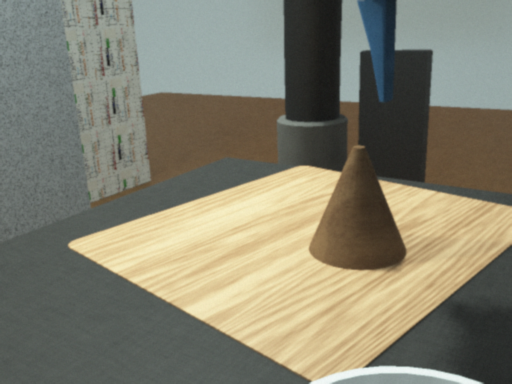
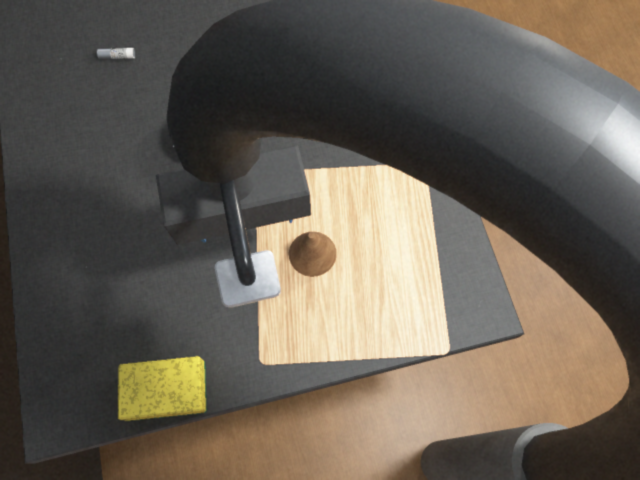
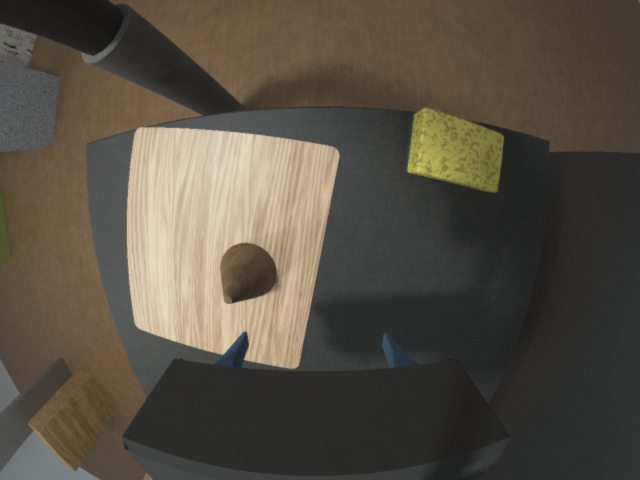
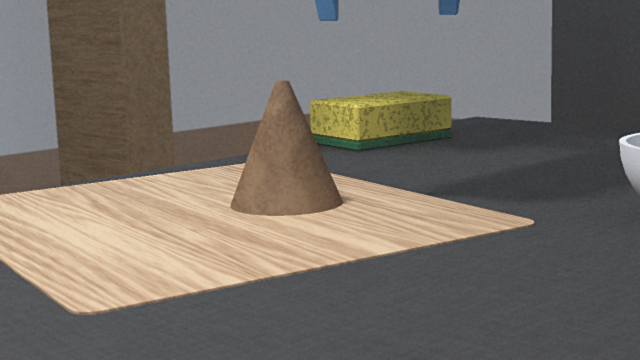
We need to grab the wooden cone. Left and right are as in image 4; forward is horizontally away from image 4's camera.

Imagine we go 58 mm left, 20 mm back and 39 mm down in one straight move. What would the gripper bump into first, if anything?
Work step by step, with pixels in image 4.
Path of the gripper's tip: [392, 17] to [289, 93]
Height above the table: 96 mm to 57 mm
Nothing is in the way.
Answer: Nothing
